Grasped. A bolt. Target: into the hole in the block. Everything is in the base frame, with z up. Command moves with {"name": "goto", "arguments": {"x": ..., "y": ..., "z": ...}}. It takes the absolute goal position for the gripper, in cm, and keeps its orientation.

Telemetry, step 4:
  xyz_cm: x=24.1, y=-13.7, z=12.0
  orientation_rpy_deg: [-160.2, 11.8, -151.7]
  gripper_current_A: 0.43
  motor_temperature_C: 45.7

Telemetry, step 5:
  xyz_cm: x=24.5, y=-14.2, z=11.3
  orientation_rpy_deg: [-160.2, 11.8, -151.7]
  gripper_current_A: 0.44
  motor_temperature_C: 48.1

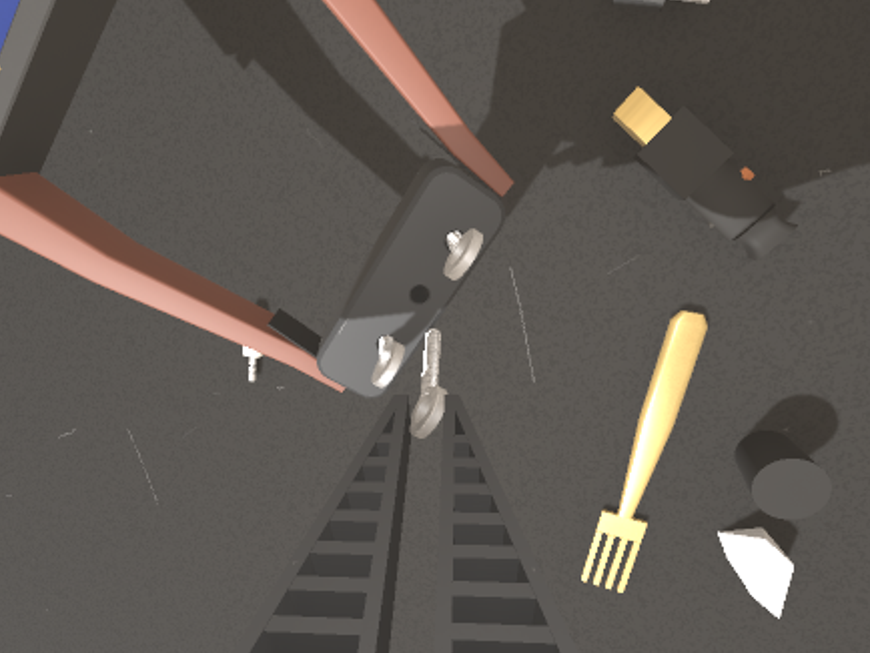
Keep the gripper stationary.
{"name": "goto", "arguments": {"x": 24.5, "y": -14.2, "z": 11.3}}
